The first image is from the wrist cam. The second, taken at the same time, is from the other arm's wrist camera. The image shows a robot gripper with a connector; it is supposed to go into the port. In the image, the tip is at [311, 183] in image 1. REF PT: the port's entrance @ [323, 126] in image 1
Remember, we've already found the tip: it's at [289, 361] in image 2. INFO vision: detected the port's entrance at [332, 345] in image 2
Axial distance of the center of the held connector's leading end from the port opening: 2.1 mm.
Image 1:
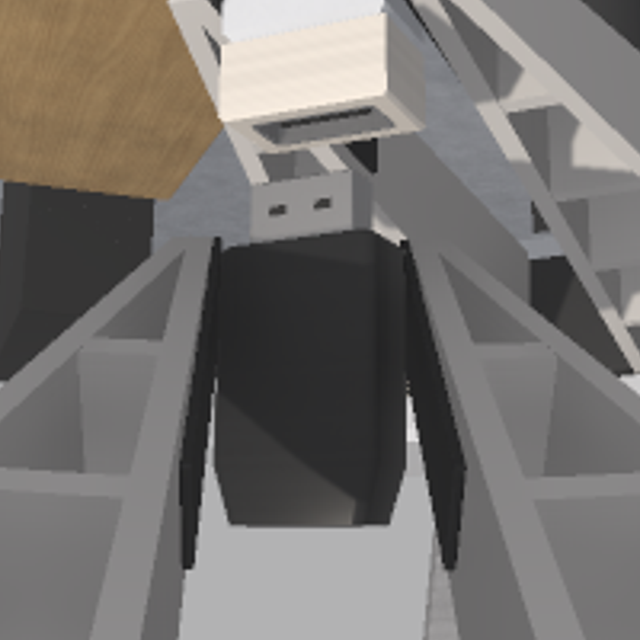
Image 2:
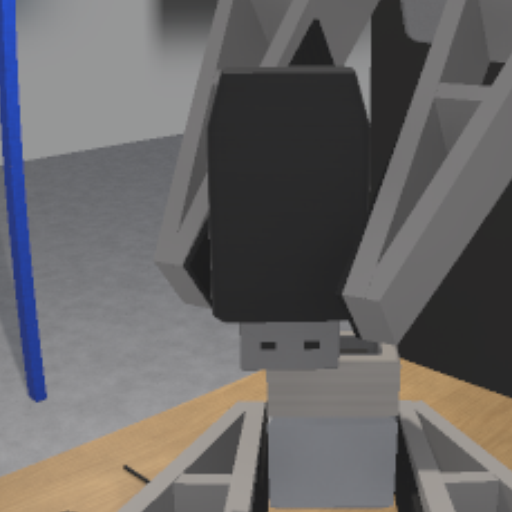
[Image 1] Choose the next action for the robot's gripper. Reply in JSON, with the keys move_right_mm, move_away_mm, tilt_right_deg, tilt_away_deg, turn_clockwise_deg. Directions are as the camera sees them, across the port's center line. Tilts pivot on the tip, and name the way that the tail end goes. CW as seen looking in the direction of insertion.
{"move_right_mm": 1.1, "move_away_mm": -10.9, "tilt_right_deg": 0, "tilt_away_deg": 0, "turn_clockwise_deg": 3}
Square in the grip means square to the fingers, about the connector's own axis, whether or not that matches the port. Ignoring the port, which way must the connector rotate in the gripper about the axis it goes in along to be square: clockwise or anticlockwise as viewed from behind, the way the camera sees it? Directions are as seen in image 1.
clockwise
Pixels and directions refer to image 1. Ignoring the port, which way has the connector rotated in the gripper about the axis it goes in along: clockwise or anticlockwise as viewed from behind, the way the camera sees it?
anticlockwise
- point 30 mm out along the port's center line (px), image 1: [321, 439]
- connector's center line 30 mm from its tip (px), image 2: [287, 116]
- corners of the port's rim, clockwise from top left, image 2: [287, 337], [376, 337], [379, 353], [286, 353]
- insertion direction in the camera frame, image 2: [0.00, 0.96, 0.27]
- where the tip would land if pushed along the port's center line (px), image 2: [289, 377]
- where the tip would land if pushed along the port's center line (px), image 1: [311, 164]
